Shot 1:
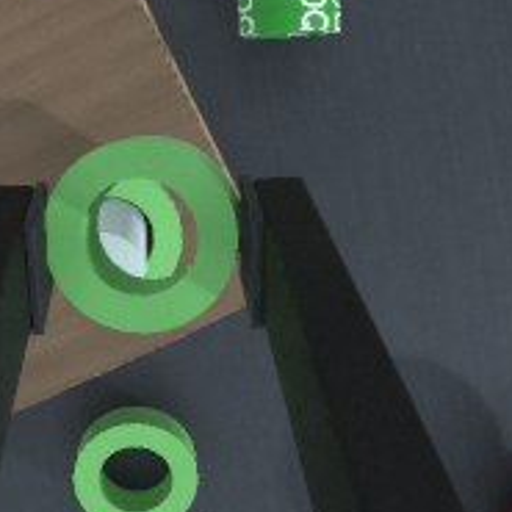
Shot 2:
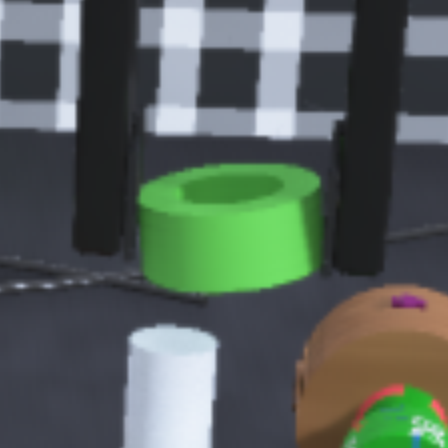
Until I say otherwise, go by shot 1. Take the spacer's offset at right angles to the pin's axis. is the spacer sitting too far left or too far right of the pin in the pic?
too far right
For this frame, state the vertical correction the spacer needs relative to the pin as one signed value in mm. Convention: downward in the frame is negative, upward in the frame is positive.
-9.7 mm
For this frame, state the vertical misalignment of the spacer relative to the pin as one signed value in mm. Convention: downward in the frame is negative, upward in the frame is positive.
+9.7 mm
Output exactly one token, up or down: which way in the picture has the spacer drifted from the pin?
up
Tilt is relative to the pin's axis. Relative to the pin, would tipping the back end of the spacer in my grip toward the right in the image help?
Yes
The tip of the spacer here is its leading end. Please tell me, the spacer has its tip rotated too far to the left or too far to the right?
Too far to the right.
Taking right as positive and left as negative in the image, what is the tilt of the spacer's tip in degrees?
9°
